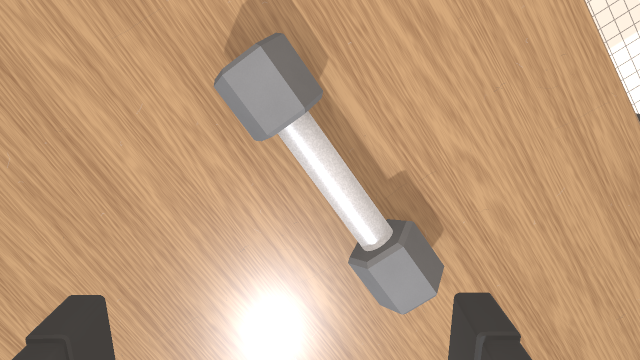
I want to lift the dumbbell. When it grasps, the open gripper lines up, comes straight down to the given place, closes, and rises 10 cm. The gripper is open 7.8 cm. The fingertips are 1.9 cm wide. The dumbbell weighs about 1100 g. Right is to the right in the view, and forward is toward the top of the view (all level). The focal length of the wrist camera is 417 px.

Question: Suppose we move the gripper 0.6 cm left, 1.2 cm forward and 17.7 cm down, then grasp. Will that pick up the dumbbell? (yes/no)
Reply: no
